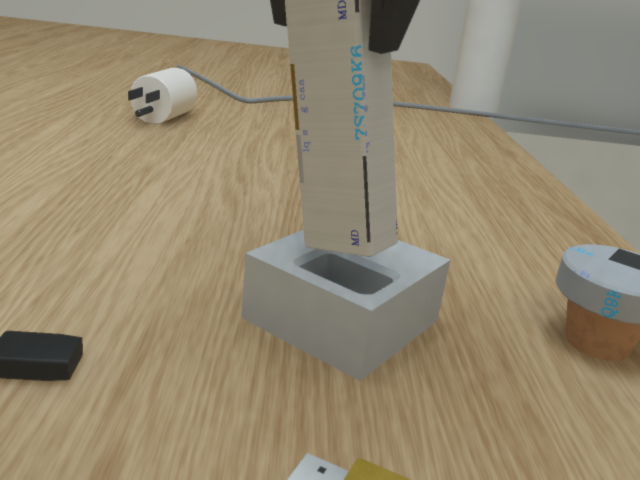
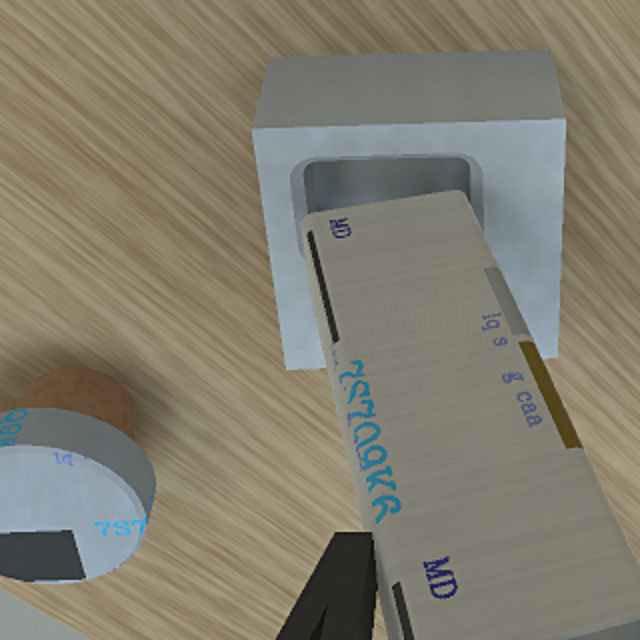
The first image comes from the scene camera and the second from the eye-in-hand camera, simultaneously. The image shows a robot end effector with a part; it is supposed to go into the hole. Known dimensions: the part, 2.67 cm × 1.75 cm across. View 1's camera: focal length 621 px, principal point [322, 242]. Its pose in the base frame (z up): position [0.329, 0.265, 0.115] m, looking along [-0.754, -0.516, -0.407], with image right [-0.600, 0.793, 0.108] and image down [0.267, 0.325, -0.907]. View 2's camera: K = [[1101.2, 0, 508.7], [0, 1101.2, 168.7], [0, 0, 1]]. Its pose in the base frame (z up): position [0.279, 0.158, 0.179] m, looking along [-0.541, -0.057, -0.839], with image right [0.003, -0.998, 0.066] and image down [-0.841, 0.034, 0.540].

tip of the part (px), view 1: [351, 244]
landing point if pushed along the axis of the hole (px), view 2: [388, 214]
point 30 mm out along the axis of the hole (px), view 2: [384, 329]
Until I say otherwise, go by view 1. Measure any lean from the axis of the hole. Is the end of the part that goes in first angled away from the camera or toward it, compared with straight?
toward
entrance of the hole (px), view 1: [346, 268]
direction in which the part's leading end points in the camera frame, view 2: [-0.29, -0.52, 0.80]
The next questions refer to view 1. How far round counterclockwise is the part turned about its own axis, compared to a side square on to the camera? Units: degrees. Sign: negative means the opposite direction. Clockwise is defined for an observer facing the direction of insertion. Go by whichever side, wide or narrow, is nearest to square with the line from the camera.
-35
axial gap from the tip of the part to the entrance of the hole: 8.5 mm
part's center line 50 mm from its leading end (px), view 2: [465, 472]
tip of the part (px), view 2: [387, 244]
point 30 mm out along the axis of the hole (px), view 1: [358, 182]
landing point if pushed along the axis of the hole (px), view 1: [347, 268]
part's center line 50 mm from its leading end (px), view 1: [341, 86]
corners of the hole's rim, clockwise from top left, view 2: [300, 168], [470, 162], [472, 253], [311, 259]
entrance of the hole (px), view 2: [389, 212]
